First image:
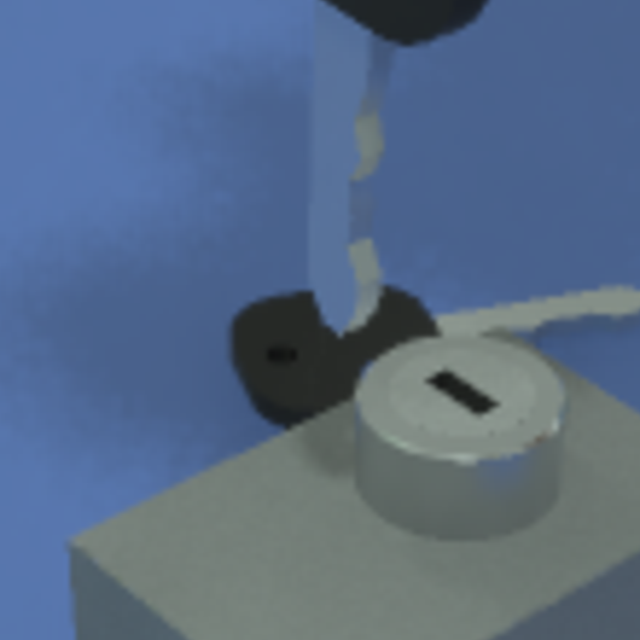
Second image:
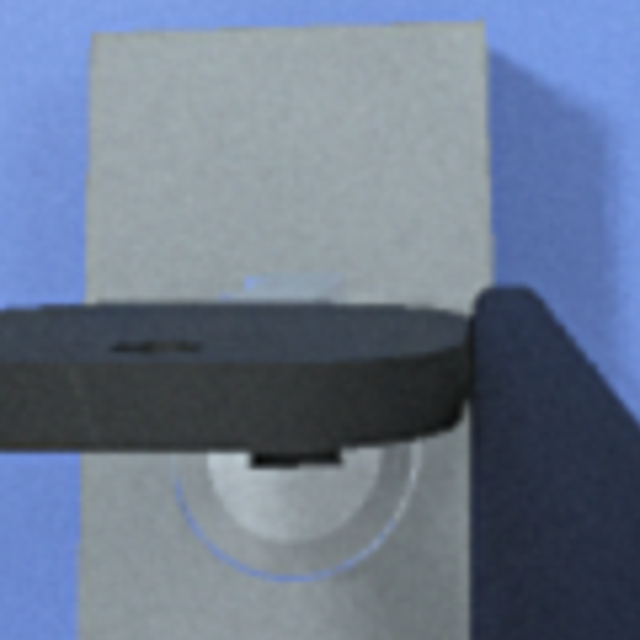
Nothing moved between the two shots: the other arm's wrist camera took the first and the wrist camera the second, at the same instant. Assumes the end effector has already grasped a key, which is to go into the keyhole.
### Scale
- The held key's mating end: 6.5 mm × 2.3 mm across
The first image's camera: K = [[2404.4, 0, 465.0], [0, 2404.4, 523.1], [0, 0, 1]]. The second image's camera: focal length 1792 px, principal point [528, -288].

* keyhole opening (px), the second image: [295, 448]
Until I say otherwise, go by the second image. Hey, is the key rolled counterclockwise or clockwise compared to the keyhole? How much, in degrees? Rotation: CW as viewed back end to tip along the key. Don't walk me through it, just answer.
2° clockwise
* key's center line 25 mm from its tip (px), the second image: [244, 328]
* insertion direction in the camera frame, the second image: [-0.04, 0.22, 0.97]
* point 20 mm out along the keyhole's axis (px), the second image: [265, 505]
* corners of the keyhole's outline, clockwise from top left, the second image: [247, 430], [342, 427], [342, 466], [247, 469]
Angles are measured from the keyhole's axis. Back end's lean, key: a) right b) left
b
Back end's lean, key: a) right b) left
b
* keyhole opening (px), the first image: [462, 392]
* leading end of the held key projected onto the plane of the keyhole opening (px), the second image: [315, 274]
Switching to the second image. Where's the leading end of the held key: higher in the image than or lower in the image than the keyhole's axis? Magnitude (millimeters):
12 mm higher
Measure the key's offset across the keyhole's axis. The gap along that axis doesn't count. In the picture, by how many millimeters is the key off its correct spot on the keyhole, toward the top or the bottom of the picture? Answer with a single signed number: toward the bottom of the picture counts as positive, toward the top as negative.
-12 mm
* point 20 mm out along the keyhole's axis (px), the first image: [472, 188]
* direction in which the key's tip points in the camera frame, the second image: [0.00, 0.23, 0.97]
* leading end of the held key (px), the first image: [343, 323]
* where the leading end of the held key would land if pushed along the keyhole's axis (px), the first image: [342, 438]
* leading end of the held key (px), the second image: [302, 288]
